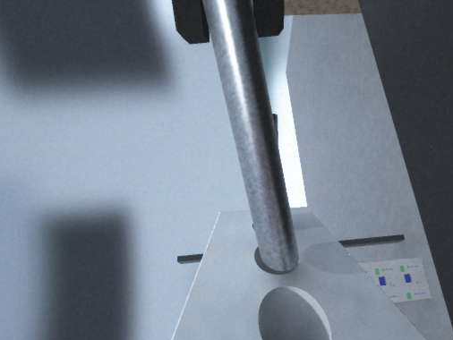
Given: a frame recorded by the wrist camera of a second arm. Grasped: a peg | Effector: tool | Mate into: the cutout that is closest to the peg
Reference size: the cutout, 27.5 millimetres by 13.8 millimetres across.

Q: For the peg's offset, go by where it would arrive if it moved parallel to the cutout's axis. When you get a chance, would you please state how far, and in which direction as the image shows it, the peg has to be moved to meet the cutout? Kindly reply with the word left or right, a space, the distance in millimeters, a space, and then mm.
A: left 1 mm
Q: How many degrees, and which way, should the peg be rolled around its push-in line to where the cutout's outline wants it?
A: 5° clockwise.
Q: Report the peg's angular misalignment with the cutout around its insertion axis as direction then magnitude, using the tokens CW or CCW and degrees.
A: CCW 5
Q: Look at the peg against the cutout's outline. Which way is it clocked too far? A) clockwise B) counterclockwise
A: B
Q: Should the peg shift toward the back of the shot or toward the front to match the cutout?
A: Toward the back
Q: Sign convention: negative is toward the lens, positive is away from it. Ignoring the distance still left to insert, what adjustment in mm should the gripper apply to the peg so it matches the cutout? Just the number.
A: 7
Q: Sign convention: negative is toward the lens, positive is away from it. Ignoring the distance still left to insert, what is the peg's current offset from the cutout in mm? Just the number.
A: -7
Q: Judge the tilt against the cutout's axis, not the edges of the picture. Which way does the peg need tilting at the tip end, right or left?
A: Left
